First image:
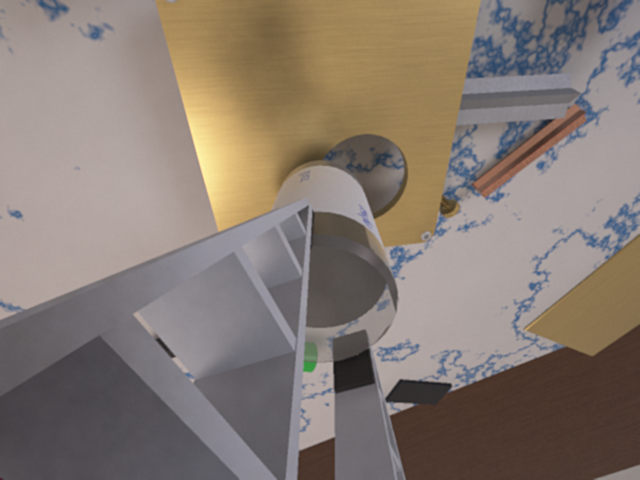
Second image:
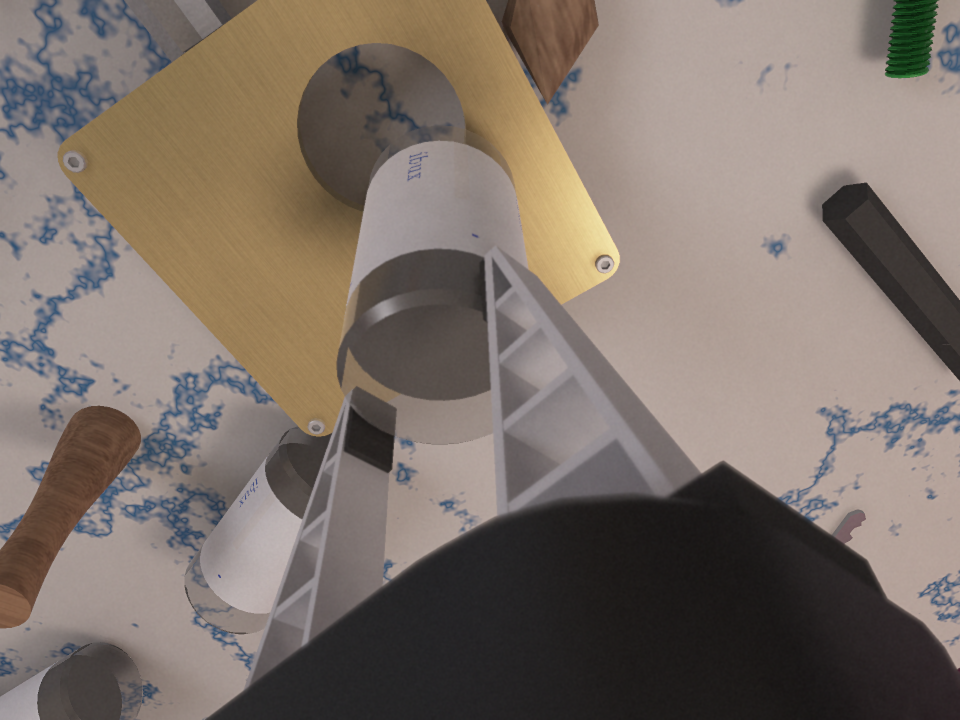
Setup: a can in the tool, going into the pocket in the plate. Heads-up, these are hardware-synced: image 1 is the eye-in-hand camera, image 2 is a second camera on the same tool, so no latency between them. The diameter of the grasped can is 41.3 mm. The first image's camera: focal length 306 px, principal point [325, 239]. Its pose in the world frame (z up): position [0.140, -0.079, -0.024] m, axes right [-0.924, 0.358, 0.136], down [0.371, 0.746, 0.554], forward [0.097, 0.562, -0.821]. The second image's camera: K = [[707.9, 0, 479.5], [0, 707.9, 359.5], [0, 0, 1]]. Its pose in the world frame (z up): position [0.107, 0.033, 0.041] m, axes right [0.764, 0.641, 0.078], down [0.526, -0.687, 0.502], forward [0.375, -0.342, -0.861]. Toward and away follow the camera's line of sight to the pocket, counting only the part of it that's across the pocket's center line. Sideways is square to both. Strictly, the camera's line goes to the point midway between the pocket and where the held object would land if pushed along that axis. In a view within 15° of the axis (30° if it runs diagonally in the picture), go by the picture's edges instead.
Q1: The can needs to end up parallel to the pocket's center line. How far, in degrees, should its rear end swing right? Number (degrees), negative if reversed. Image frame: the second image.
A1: 2
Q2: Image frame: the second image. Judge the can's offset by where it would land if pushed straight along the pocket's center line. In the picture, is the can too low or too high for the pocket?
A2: It's too low in the picture.
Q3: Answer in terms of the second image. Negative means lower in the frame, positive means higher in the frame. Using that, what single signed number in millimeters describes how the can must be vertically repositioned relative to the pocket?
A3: +15.4 mm
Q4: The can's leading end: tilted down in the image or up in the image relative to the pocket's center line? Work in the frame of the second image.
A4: up
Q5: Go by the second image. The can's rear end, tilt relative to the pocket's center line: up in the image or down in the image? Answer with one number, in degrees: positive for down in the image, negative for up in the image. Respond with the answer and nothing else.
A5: 10
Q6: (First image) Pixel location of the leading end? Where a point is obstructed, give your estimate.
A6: [321, 202]
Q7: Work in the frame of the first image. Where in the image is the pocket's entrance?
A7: [362, 182]
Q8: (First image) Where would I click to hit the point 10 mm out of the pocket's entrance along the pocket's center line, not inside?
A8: [367, 190]
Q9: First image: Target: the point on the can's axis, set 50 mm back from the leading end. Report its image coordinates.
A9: [320, 253]
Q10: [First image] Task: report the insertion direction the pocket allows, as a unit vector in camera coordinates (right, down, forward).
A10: [-0.14, -0.55, 0.82]
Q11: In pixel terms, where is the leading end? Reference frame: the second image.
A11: [442, 193]
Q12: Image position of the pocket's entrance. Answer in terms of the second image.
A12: [382, 134]
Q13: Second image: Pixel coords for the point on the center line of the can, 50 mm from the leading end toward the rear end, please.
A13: [441, 295]
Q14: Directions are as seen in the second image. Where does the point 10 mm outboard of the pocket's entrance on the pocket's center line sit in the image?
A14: [380, 142]
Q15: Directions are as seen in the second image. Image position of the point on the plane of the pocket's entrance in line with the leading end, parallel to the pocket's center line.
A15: [441, 187]
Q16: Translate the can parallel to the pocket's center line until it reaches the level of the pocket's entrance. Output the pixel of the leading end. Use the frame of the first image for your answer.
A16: [320, 196]
